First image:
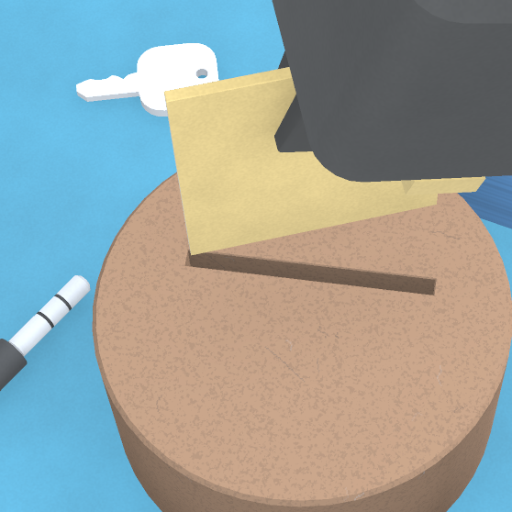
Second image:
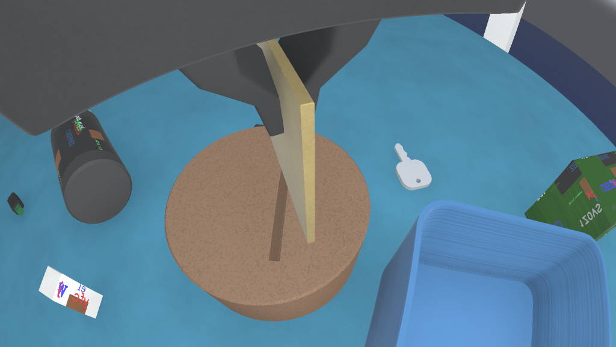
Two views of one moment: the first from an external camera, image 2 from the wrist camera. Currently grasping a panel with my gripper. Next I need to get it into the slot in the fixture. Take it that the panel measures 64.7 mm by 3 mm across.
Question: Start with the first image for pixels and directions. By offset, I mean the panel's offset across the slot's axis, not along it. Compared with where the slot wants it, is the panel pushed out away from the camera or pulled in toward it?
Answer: Pushed out

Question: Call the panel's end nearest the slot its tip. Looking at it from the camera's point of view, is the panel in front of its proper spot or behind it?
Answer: behind

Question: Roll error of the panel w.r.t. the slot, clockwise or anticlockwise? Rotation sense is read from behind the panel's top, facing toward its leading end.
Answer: Anticlockwise

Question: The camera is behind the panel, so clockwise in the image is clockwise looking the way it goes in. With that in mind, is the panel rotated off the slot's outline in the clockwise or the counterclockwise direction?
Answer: It's rotated off in the counterclockwise direction.
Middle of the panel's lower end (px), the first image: (313, 225)
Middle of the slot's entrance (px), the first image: (309, 272)
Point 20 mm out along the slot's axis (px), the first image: (308, 233)
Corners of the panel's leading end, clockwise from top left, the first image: (188, 245), (433, 195), (436, 204), (191, 255)
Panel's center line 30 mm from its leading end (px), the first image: (312, 160)
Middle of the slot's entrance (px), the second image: (281, 198)
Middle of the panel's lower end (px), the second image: (288, 180)
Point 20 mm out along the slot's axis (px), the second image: (277, 173)
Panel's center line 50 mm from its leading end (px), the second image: (277, 88)
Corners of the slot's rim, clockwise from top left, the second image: (283, 149), (291, 150), (279, 260), (268, 259)
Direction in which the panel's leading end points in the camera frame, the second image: [0.02, 0.62, 0.79]
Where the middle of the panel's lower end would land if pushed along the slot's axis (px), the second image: (291, 199)
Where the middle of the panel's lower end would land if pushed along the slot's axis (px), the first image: (314, 256)

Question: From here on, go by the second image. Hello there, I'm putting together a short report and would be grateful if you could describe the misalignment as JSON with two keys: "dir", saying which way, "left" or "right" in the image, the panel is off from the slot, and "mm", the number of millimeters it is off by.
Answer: {"dir": "right", "mm": 5}

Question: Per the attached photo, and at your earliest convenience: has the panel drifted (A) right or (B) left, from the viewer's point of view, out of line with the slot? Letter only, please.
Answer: A
